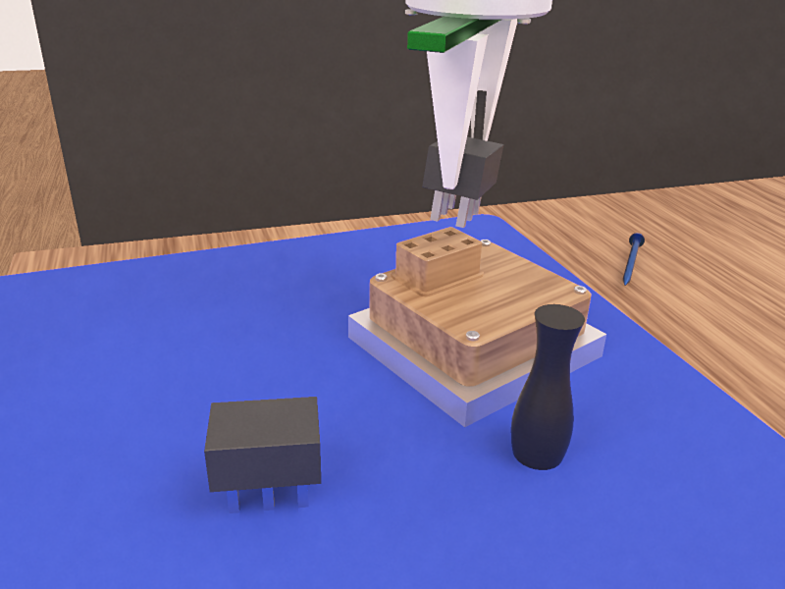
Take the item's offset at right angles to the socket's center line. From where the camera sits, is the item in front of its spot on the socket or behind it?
behind
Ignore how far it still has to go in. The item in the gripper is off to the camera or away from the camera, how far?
Away from the camera, 5.4 mm.
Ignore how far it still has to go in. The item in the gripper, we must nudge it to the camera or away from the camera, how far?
To the camera, 5.4 mm.
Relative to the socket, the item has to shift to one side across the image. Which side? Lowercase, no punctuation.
left
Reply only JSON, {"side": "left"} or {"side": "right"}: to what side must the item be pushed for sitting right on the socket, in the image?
{"side": "left"}
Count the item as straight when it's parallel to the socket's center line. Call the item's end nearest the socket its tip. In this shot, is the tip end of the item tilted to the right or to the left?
It's tilted to the left.
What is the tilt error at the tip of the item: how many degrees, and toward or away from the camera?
6° toward the camera
